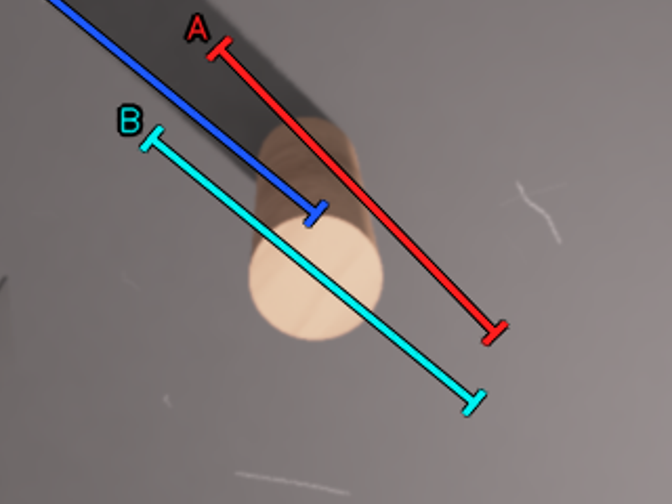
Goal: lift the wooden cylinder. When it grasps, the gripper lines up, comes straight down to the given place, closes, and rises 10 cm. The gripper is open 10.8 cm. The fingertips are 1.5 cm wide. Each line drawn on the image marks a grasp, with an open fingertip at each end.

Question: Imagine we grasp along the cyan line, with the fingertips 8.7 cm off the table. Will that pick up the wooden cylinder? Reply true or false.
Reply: true
